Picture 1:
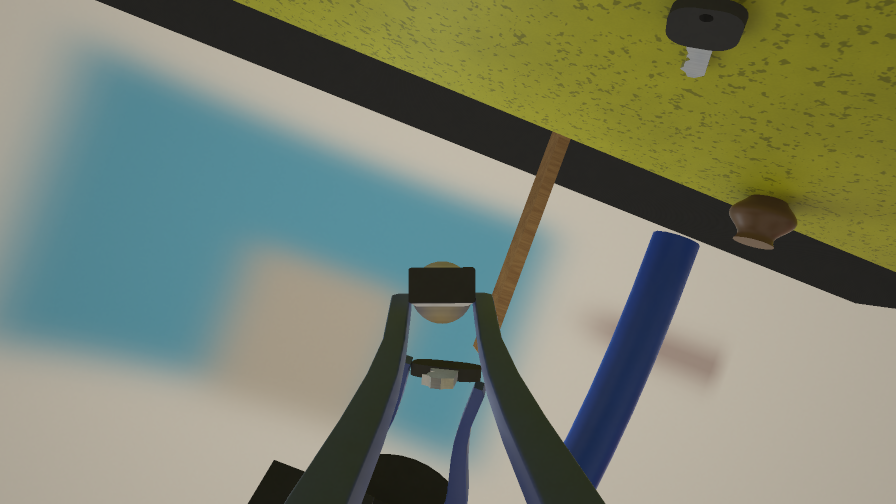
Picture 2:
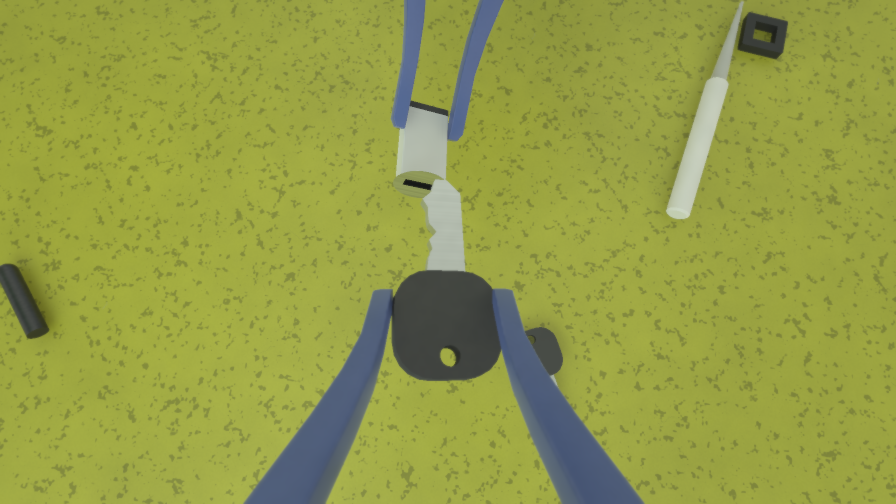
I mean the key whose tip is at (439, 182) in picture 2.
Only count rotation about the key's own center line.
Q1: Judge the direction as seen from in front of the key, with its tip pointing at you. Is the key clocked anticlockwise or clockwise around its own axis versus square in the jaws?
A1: anticlockwise
